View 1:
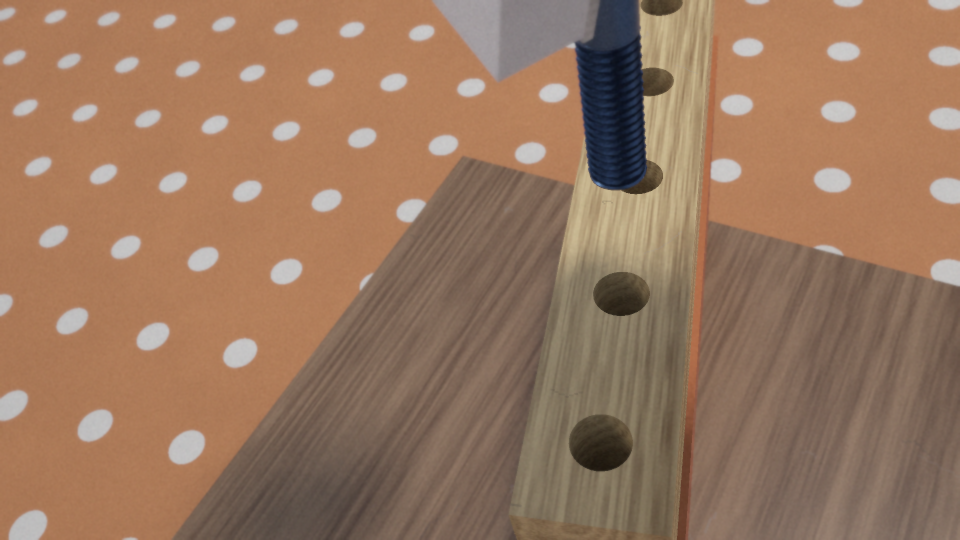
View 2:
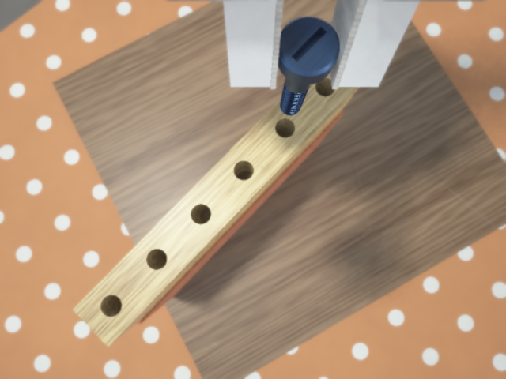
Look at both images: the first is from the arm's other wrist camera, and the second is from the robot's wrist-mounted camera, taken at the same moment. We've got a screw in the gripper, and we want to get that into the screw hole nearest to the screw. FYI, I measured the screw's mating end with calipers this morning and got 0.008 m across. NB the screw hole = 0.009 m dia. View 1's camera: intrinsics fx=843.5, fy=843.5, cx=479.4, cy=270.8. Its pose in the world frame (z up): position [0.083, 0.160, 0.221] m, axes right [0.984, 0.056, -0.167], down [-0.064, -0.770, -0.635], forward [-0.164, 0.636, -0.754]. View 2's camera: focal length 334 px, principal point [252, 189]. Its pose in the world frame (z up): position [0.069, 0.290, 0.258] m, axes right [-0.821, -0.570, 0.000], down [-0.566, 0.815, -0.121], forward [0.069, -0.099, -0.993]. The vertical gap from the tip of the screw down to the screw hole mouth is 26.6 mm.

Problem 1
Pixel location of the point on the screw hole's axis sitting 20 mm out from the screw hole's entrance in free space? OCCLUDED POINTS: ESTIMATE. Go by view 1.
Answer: [615, 207]

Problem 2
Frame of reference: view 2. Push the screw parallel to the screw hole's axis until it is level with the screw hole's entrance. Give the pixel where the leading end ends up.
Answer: [283, 127]

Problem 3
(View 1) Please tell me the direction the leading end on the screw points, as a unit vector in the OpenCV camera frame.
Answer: [0.18, 0.66, 0.73]

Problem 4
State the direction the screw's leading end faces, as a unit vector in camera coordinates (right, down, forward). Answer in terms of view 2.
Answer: [0.01, 0.09, 1.00]

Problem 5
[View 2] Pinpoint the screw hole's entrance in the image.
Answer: [285, 128]

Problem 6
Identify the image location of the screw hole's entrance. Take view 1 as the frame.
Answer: [621, 293]

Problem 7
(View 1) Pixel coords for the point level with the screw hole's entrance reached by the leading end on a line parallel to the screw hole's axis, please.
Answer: [625, 292]

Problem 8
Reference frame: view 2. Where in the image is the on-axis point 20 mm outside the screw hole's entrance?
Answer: [289, 112]

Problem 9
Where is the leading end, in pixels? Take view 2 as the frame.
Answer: [290, 105]

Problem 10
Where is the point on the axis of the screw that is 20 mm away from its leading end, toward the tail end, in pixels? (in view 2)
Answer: [297, 84]

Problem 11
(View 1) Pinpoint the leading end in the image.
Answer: [617, 172]

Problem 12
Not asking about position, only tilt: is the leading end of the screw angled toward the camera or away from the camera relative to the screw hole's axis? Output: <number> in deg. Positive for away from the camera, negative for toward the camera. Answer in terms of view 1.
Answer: -1.9

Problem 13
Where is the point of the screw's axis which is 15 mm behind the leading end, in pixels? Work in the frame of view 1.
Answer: [610, 81]

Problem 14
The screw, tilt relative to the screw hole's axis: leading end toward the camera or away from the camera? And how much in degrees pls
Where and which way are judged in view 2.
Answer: 2.0° away

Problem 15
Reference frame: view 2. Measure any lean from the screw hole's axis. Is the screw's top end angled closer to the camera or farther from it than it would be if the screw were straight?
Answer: It's angled closer to the camera.
